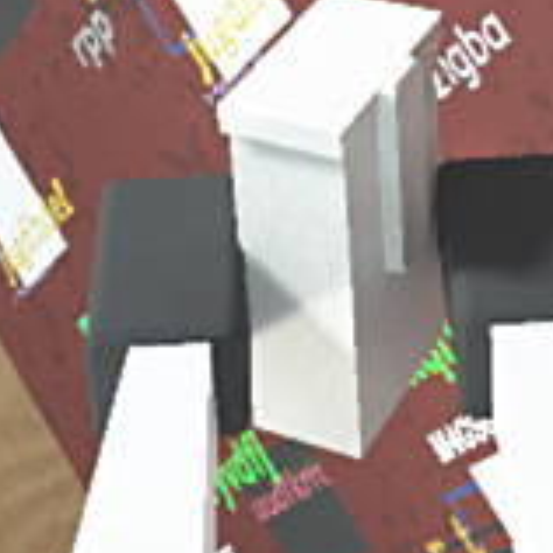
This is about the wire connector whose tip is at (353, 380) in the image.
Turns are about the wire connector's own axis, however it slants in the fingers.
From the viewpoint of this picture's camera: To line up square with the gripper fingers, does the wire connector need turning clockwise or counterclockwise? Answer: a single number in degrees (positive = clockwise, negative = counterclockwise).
-28

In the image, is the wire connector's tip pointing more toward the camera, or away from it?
away

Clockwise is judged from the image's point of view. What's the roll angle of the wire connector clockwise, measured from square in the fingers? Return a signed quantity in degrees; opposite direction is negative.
28
